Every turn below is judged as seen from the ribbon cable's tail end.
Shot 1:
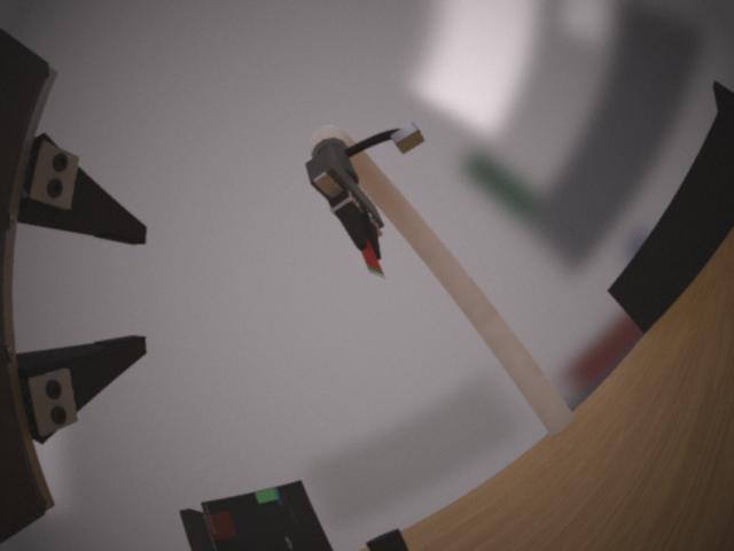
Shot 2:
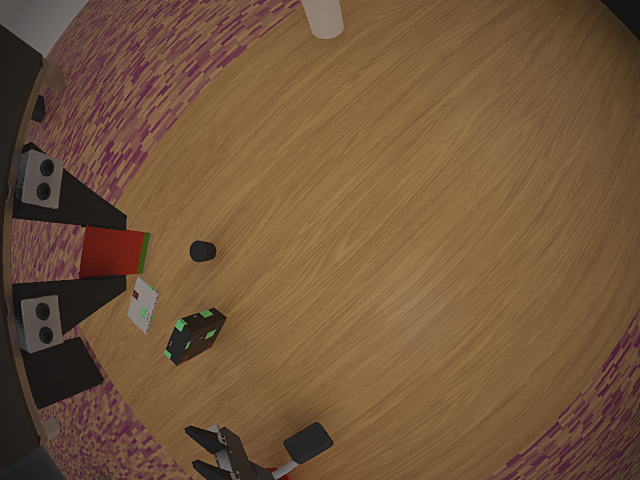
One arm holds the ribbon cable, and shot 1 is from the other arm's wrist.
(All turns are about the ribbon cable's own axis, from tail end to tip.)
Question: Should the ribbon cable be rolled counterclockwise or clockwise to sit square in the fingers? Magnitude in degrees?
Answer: 14 degrees counterclockwise
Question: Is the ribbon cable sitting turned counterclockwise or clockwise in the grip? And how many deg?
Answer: 14 degrees clockwise
